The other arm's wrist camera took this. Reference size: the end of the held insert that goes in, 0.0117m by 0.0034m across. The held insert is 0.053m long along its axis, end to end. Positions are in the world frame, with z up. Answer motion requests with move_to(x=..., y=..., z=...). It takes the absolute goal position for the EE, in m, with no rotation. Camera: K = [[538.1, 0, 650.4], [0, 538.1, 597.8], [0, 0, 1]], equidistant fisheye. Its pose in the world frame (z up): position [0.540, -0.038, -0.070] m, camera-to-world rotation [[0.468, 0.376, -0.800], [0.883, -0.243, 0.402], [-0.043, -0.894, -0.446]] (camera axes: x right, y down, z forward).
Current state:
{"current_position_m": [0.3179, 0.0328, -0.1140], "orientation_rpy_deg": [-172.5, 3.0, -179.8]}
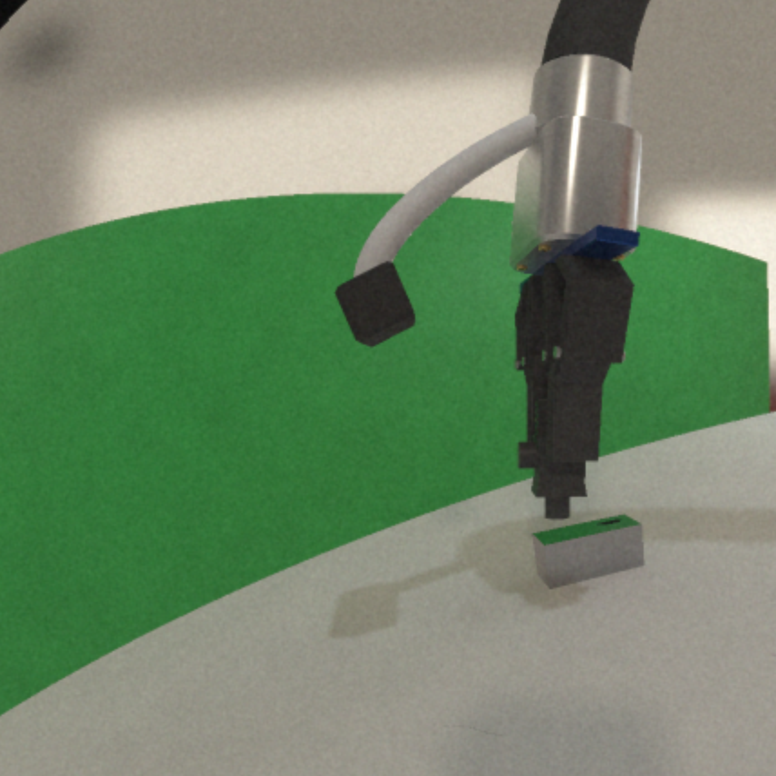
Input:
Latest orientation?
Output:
[-172.5, 3.0, -179.8]
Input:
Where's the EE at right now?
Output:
[0.3179, 0.0328, -0.1140]
